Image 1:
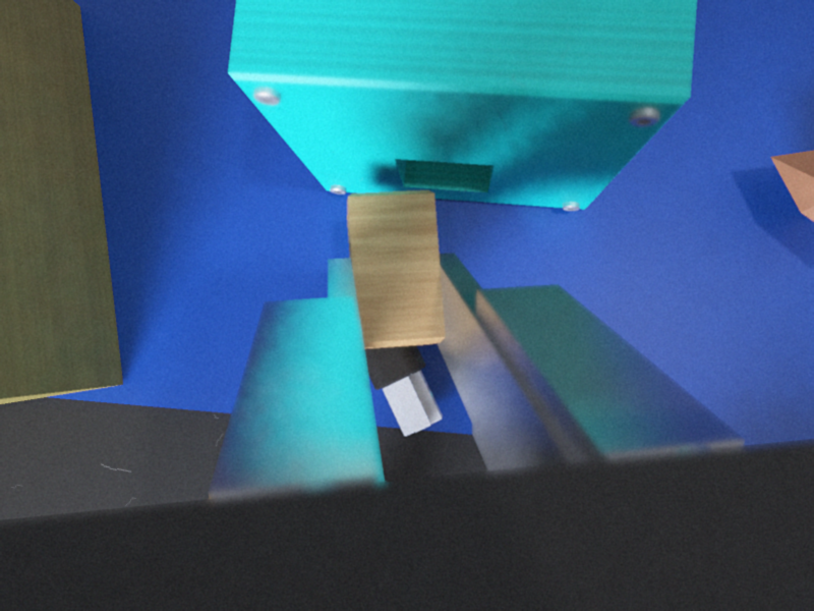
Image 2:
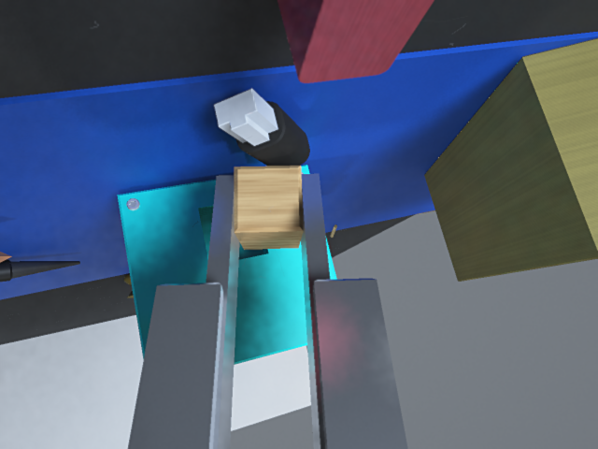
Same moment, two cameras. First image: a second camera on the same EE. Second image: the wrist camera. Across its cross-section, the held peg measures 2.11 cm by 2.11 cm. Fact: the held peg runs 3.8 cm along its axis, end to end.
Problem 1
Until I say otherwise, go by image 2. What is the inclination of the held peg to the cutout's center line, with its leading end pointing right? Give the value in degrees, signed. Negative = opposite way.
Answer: 9
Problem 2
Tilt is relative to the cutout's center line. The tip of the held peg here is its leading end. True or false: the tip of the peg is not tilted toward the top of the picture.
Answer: False
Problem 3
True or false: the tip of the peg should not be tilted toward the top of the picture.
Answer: True
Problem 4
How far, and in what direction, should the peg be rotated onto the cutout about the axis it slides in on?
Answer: 12 degrees counterclockwise
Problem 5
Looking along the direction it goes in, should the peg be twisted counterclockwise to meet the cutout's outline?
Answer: Yes.
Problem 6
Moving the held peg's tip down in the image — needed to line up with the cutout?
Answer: yes
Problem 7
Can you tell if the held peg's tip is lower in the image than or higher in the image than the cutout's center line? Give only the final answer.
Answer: higher
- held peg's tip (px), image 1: (387, 202)
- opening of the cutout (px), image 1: (444, 176)
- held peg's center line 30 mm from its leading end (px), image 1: (395, 316)
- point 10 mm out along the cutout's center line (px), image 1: (441, 214)
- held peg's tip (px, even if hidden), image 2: (270, 222)
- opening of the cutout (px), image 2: (233, 230)
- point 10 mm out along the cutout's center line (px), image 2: (235, 224)
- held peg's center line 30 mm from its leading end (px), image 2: (268, 203)
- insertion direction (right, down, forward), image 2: [-0.19, 0.25, 0.95]
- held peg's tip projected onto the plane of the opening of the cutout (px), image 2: (268, 227)
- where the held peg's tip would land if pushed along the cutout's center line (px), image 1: (390, 171)
